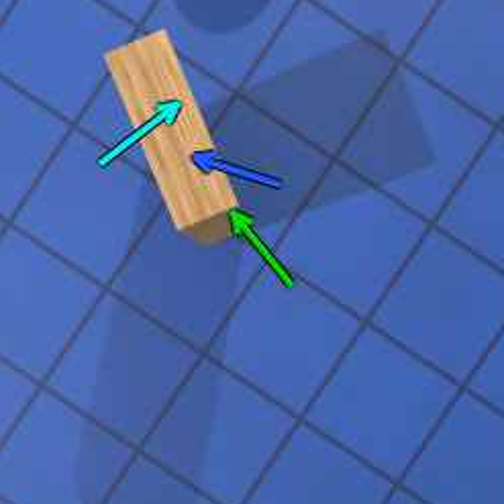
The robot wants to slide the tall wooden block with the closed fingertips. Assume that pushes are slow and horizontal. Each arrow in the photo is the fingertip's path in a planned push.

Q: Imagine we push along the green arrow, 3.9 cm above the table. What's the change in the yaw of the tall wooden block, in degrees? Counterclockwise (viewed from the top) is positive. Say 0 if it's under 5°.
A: 0
